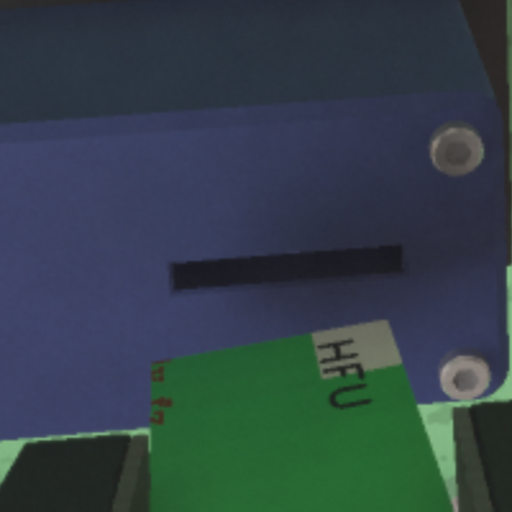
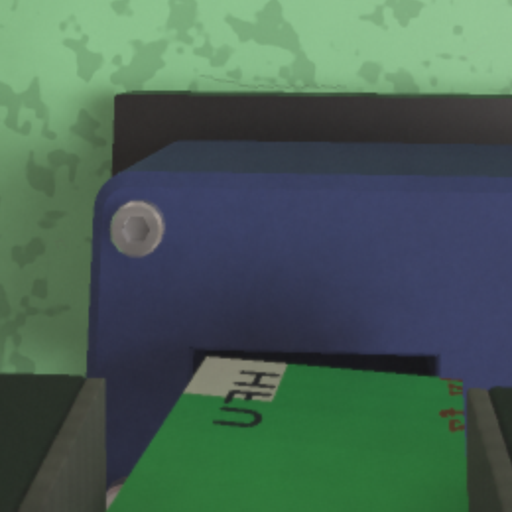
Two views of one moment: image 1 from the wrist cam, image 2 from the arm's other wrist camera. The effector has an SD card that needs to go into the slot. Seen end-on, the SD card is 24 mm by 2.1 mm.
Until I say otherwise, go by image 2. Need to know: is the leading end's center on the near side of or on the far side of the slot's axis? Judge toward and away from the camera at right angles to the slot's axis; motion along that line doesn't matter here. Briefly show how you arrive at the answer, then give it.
Image 2: leading end at (330, 378), slot at (313, 371)
Image 1: leading end at (272, 348), slot at (288, 269)
Let g be the gap along the axis, d the offset away from image 2's camera, and s the offset to the right in image 2
s ≈ 1.7 mm
In image 2 it looks 0.5 mm out along the axis: 0.35 g + 0.94 d - 0.02 s = 0.5
In image 1 it looks 7.2 mm out along the axis: 0.59 g - 0.8 d + 0.05 s = 7.2
Solving: g = 8.5 mm, d = -2.6 mm
=> Near side
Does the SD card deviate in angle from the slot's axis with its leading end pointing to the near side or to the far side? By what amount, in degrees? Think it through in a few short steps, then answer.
If it were straight, the SD card would be seen about 21° from end-on
It's seen about 26° from end-on
Its tail end leans 26 - 21 = 5° to the far side, so its leading end points to the near side
=> Near side, 5°
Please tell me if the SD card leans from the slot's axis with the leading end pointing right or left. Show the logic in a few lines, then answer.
Leading end at (330, 378)
10 mm back along its center line: (313, 438)
If it were straight, that would be at (331, 429)
The difference has a component of 17.5 px left
At about 12.41 px/mm, that's 17.5 / 12.41 = 1.4 mm
Its tail end leans asin(1.4 / 10) = 8° that way, so its leading end points right
=> Right
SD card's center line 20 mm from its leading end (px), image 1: (298, 507)
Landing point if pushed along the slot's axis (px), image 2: (330, 345)
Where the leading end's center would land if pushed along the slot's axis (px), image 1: (274, 292)
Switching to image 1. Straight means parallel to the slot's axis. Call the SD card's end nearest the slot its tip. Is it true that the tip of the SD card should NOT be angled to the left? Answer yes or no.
yes
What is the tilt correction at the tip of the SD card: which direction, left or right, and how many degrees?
Right, 8°
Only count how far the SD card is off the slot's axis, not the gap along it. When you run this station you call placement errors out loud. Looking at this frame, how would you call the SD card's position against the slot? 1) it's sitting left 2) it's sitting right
1
